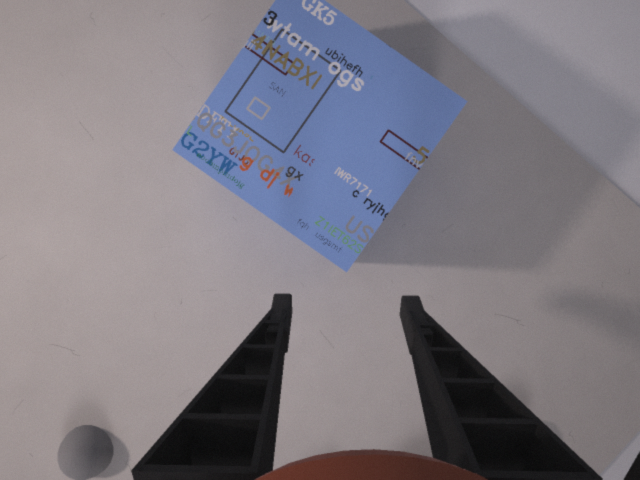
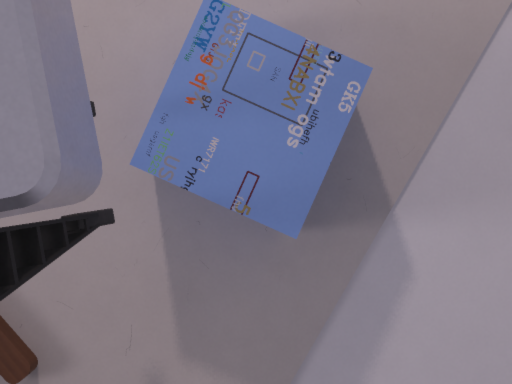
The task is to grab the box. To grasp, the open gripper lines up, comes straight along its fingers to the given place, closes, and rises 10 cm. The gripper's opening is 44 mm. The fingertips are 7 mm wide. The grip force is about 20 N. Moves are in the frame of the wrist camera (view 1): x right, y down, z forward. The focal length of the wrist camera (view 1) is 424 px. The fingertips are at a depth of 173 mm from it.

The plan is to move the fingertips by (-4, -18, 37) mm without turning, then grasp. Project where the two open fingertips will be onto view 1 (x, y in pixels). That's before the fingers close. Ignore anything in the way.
(289, 255) and (378, 256)

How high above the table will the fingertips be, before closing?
46 mm

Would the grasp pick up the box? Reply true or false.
false

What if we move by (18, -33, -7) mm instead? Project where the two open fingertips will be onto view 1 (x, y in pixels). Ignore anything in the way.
(337, 222) and (450, 223)

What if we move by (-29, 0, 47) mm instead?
(241, 290) and (326, 291)

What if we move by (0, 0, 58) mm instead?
(298, 287) and (379, 289)
